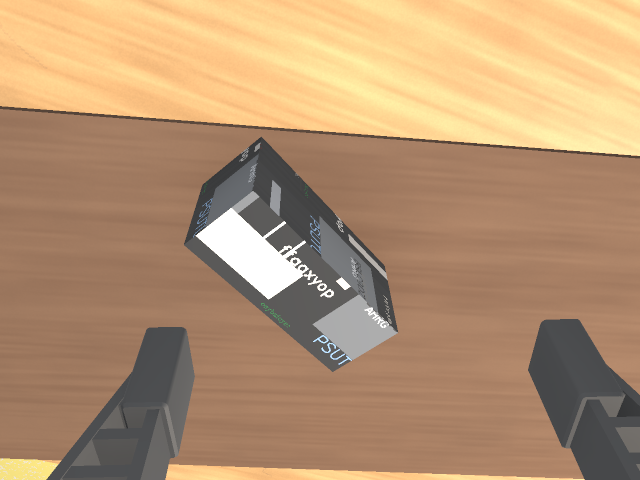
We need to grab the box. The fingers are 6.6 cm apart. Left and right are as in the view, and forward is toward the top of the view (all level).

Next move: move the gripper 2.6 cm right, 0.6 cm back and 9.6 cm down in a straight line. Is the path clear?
Yes
